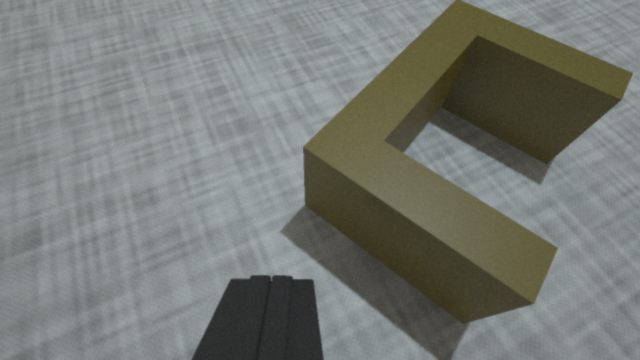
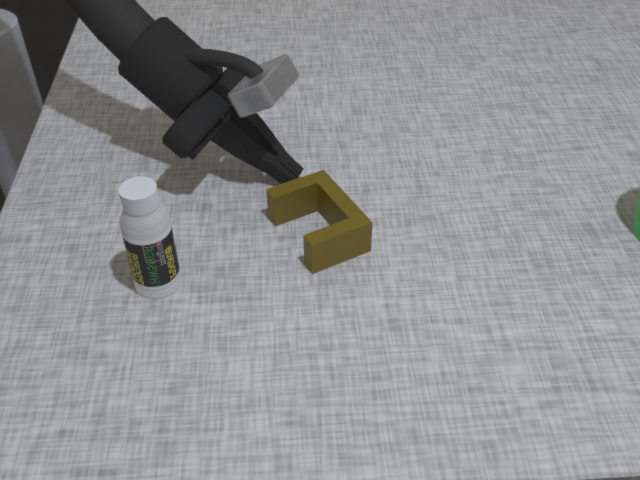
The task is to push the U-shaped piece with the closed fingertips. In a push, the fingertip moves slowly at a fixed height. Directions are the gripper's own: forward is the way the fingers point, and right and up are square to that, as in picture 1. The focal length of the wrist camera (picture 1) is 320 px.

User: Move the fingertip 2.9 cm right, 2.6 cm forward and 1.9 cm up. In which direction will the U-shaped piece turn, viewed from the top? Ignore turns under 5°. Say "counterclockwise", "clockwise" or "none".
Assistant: none
